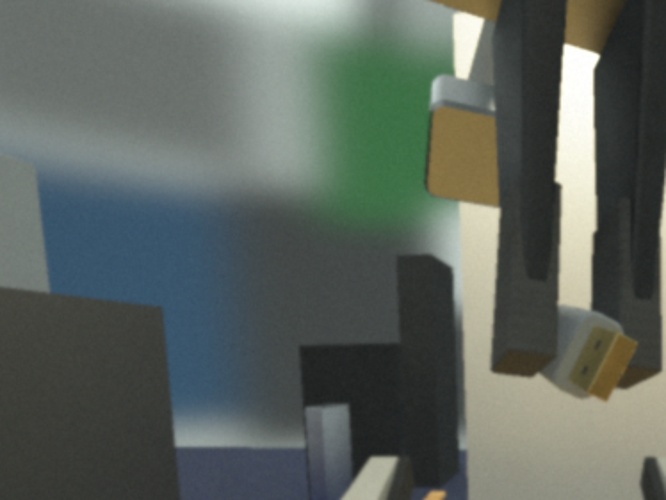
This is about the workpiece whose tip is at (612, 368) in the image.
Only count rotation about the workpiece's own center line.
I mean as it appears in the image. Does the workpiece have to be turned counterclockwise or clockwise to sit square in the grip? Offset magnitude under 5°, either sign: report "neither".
Counterclockwise
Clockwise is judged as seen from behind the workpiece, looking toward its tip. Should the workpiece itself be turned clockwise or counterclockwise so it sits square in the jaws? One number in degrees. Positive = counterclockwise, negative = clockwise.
-17
